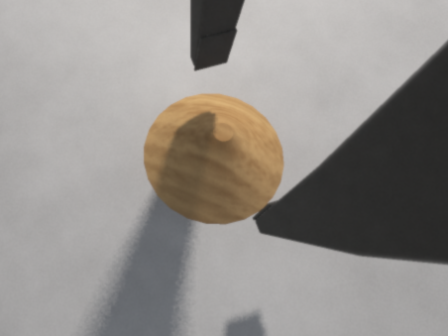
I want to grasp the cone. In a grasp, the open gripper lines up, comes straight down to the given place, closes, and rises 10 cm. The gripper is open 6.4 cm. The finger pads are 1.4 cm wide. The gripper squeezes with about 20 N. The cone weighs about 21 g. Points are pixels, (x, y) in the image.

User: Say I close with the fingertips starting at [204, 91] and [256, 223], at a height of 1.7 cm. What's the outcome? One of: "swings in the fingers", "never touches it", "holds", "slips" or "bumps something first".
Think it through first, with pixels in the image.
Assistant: Way in: clear.
The fingers overlap it by 1.0 cm from their tips.
They meet a corner or a slope.
That's too steep for friction to hold.
Answer: slips
